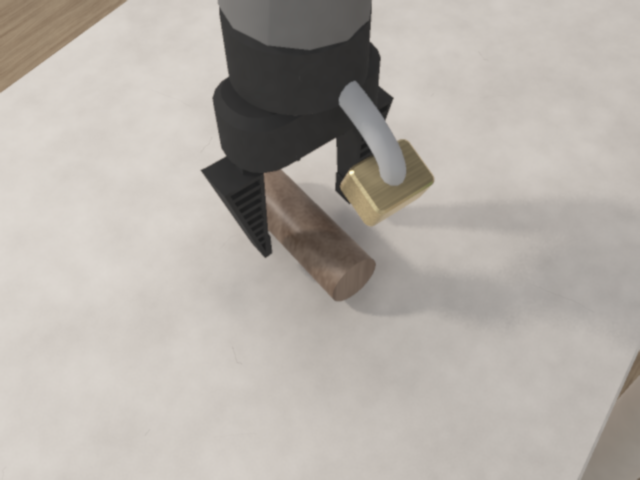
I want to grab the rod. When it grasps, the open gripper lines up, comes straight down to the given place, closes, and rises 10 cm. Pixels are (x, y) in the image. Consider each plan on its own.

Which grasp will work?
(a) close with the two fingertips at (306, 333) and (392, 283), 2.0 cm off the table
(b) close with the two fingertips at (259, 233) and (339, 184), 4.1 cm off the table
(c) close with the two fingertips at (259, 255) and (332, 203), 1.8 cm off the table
(c)

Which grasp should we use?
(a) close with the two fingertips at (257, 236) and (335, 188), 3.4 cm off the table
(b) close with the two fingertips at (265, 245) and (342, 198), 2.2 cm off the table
(b)

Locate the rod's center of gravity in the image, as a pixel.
(301, 226)
